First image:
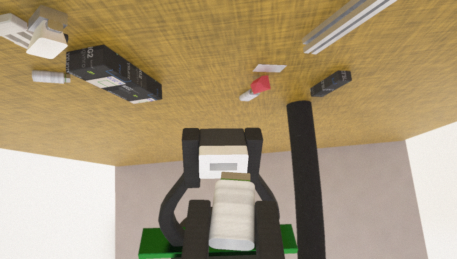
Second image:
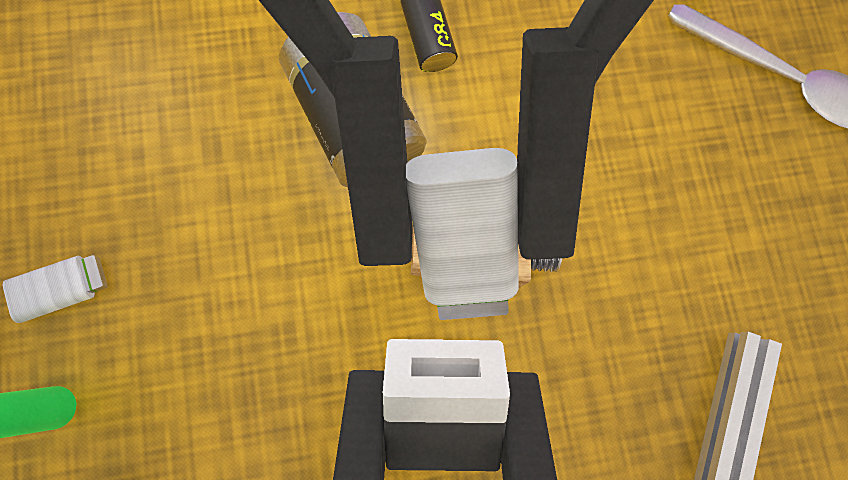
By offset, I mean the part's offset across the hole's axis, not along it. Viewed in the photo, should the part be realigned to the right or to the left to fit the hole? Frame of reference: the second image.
Left
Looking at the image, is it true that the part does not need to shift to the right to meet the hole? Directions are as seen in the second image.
Yes
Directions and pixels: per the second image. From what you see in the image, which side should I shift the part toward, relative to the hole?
The left
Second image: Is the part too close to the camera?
No.
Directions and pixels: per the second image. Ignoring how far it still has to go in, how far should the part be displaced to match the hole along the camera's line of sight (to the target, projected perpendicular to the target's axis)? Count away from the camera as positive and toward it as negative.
-5.2 mm
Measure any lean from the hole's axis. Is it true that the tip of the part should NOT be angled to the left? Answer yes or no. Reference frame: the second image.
no
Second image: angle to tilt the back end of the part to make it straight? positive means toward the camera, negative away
-8.2°
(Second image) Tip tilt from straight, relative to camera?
8.2° away from the camera.
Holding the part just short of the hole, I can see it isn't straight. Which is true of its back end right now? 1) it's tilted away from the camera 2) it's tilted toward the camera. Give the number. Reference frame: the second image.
2
